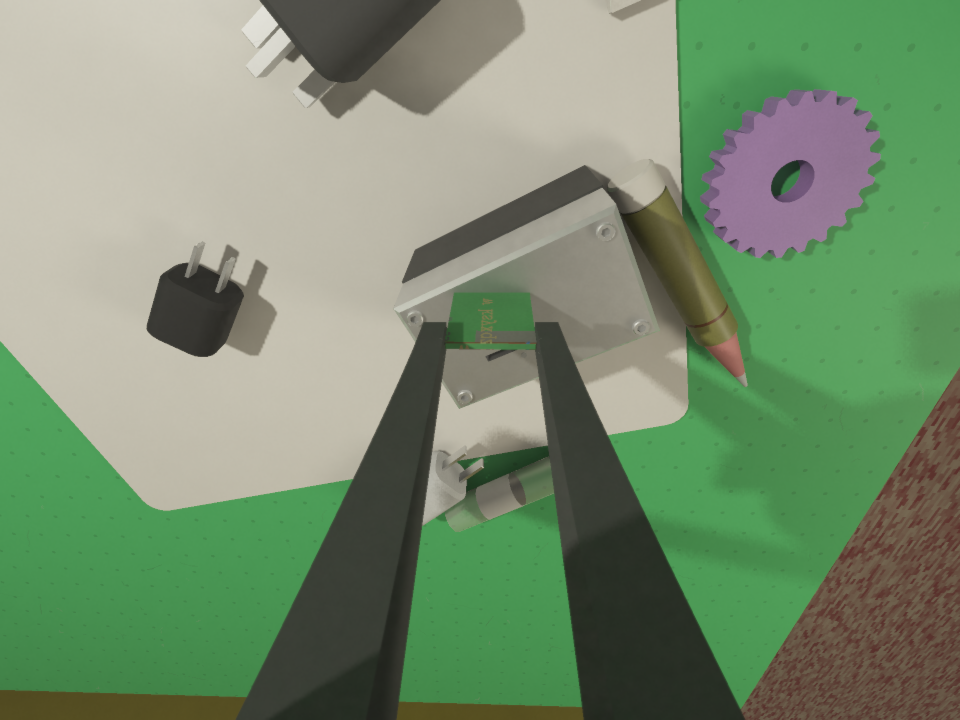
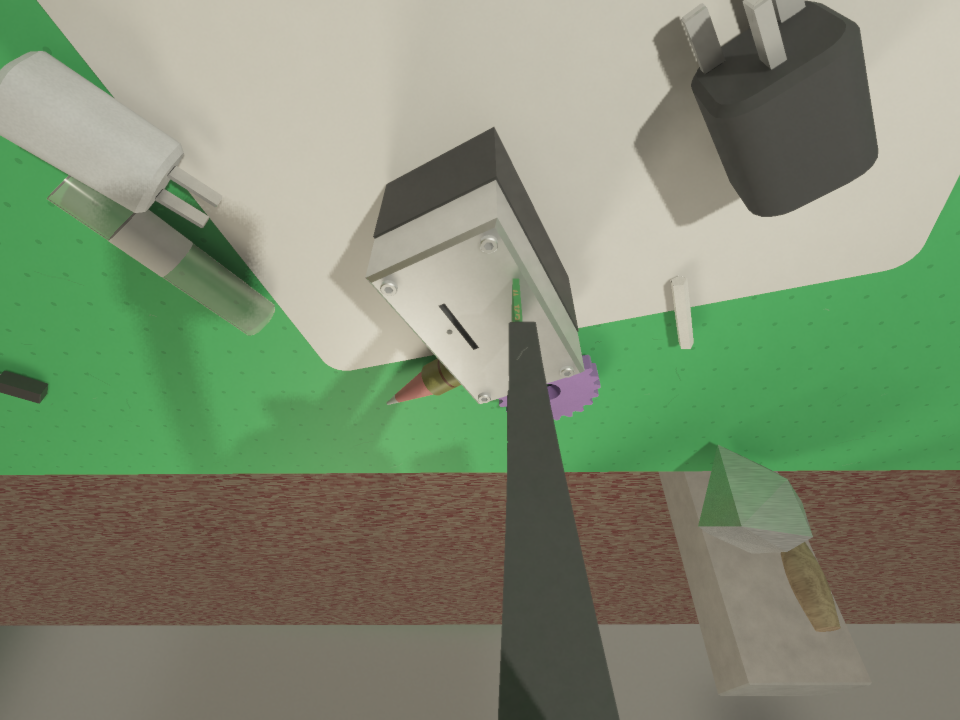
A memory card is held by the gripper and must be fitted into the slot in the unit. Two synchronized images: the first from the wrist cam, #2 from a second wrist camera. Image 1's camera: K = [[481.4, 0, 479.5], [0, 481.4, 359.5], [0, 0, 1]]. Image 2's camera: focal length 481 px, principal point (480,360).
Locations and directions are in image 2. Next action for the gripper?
Roll the memory card 26° counterclockwise, as seen from its tail end. Shift the memory card 19 mm left and 10 mm away from the camera. Then slide it straight in.
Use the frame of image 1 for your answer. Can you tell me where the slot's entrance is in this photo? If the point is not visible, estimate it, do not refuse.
(519,345)
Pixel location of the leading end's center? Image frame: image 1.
(491,295)
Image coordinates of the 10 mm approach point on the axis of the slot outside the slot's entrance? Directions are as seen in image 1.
(520,361)
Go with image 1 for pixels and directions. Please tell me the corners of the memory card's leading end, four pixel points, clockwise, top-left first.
(453,292), (529,292), (529,298), (454,298)
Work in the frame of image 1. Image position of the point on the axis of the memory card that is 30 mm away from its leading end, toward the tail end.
(490,342)
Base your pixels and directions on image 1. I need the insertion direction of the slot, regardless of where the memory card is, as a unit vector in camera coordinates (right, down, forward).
[0.02, -0.53, 0.85]
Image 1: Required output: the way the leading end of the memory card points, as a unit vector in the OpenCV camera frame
[0.03, -0.53, 0.85]
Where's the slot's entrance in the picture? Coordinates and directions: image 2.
(459,327)
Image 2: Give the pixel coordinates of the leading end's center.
(514,307)
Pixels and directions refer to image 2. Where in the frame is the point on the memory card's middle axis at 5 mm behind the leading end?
(515,317)
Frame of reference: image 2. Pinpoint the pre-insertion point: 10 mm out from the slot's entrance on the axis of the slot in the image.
(458,349)
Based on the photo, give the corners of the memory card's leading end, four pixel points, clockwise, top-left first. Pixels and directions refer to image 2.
(512,278), (519,278), (517,332), (510,333)
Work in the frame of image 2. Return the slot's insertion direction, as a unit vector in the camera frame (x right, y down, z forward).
[0.00, -0.75, 0.66]
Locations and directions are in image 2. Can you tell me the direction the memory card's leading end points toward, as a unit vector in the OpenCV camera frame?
[0.00, -0.75, 0.66]
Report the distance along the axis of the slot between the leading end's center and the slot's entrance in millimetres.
0 mm
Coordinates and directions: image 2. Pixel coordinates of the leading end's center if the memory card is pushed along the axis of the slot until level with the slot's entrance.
(514,306)
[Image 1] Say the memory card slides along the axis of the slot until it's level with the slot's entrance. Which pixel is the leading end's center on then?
(491,294)
